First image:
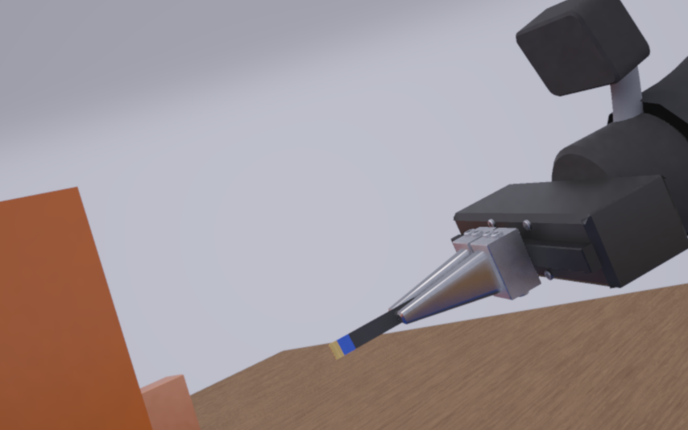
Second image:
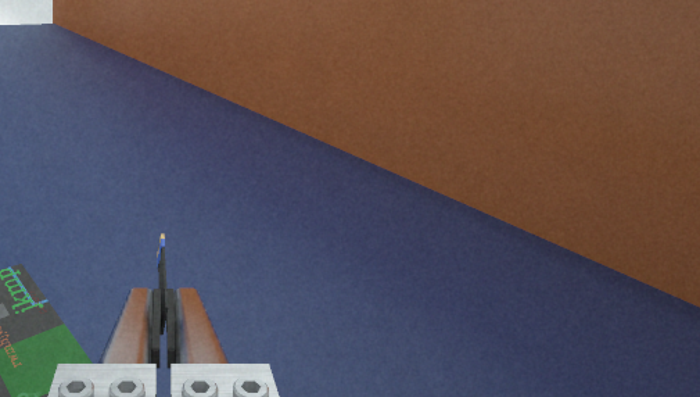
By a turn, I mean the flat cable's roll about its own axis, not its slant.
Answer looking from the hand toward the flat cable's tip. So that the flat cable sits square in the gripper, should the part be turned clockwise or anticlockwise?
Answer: anticlockwise

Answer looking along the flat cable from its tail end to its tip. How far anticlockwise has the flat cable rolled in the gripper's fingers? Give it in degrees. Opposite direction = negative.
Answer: -10
